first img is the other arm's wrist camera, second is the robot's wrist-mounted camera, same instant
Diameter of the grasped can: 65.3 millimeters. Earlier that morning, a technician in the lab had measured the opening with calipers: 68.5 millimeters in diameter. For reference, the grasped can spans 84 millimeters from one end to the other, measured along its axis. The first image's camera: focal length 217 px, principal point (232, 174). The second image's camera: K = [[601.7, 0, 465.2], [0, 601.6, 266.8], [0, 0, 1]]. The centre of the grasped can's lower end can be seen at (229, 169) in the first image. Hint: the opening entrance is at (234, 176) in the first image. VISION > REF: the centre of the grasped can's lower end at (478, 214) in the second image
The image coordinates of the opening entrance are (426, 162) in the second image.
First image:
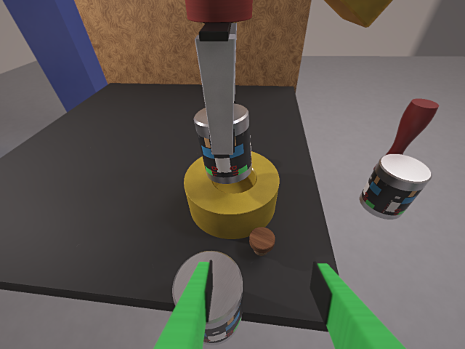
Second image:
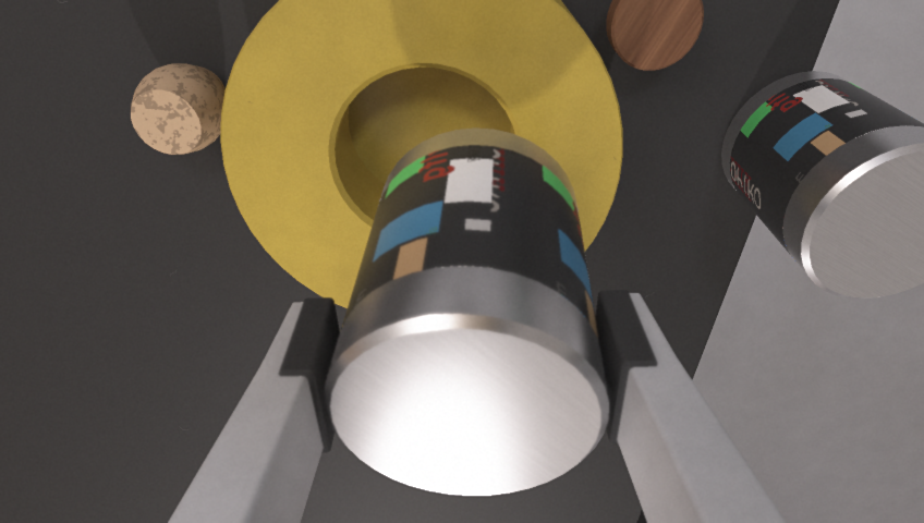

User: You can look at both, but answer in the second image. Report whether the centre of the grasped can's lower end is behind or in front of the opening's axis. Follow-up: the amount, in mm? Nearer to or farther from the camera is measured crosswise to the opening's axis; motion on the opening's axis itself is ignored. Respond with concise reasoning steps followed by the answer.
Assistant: The second image: leading end at (478, 214), opening at (426, 162)
The first image: leading end at (229, 169), opening at (234, 176)
Let g be the gap along the axis, d the offset away from the second image's camera, and s the offset to the right in the second image
s ≈ 18.4 mm
In the second image it looks 15.6 mm out along the axis: 0.41 g + 0.91 d - 0.09 s = 15.6
In the first image it looks 9.8 mm out along the axis: 0.73 g + 0.06 d - 0.68 s = 9.8
Solving: g = 30.1 mm, d = 5.4 mm
=> Behind, 5.4 mm
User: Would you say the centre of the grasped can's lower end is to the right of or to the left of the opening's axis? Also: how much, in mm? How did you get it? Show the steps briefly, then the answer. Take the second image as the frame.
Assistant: Leading end at (478, 214), opening at (426, 162)
Gap along the axis ≈ 30.1 mm
Pushed straight in, it lands at (475, 175)
Its miss has a component of 49.2 px to the right
Scale that way ≈ 2.67 px/mm
Offset = 49.2 / 2.67 = 18.4 mm
=> Right, 18.4 mm
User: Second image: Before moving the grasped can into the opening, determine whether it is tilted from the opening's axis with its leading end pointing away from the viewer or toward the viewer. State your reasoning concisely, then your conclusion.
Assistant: If it were straight, the grasped can would be seen about 29° from end-on
It's seen about 34° from end-on
Its tail end leans 34 - 29 = 5° away from the viewer, so its leading end points toward the viewer
=> Toward
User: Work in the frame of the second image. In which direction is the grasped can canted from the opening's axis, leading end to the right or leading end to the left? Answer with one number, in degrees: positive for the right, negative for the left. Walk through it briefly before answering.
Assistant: Leading end at (478, 214)
50 mm back along its center line: (471, 318)
If it were straight, that would be at (484, 306)
The difference has a component of 12.4 px to the left
At about 3.7 px/mm, that's 12.4 / 3.7 = 3.4 mm
Its tail end leans asin(3.4 / 50) = 4° that way, so its leading end points to the right
=> 4
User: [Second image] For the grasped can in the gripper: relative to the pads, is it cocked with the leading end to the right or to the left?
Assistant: Right
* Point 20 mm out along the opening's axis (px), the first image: (233, 167)
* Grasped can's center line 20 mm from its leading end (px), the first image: (227, 158)
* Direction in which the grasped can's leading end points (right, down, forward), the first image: [0.11, 0.78, 0.61]
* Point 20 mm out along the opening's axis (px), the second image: (424, 186)
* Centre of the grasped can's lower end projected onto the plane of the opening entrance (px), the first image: (229, 184)
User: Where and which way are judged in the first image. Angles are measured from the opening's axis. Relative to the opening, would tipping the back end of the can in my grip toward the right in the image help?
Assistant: Yes
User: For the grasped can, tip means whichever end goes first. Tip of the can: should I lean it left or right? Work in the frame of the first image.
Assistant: Left.
